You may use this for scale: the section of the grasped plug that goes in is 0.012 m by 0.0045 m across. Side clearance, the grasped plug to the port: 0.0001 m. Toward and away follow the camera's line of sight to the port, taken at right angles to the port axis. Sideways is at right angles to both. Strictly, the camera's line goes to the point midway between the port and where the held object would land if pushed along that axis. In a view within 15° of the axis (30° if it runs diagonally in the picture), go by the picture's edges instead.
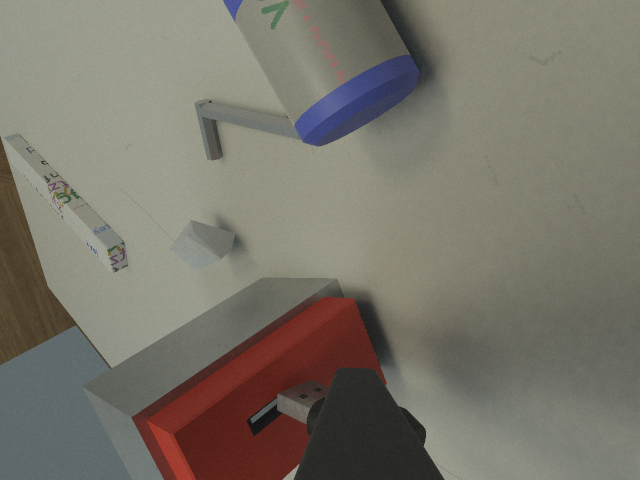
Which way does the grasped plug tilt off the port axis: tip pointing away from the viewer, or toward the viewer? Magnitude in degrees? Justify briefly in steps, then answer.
If it were straight, the grasped plug would be seen about 37° from end-on
It's seen about 52° from end-on
Its back end leans 52 - 37 = 15° away from the viewer, so its tip points toward the viewer
Final answer: 15° toward
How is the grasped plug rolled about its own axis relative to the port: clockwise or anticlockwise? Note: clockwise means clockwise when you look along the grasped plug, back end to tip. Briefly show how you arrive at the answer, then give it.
Across its tip, its midline runs from [293, 402] to [294, 385]
Matched to the port, that would run from [295, 401] to [291, 387]
So it's rolled about 20° clockwise
Final answer: clockwise
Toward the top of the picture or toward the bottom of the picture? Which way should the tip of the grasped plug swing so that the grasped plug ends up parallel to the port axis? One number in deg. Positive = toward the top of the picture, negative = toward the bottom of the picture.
-5
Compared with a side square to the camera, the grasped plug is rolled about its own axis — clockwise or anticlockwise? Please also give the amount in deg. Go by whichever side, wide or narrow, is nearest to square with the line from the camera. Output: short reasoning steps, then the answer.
Across its tip, its midline runs from [293, 402] to [294, 385]
Square to the camera, that would run from [290, 402] to [297, 385]
So it's rolled about 33° anticlockwise
Final answer: 33° anticlockwise
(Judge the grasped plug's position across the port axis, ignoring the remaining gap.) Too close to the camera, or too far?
Too far.
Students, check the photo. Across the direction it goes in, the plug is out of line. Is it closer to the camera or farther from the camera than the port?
Farther
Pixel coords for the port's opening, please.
[269, 412]
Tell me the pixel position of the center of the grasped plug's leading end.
[293, 394]
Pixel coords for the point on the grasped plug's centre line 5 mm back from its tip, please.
[308, 400]
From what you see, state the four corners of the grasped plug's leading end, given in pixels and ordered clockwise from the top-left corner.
[276, 393], [310, 378], [309, 395], [276, 410]
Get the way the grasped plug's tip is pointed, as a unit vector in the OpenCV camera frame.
[-0.75, -0.14, 0.65]
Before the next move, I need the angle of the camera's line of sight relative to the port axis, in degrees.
36
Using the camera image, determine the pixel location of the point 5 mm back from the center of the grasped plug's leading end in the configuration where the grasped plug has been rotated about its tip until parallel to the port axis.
[305, 397]
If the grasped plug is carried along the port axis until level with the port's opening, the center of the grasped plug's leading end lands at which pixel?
[290, 393]
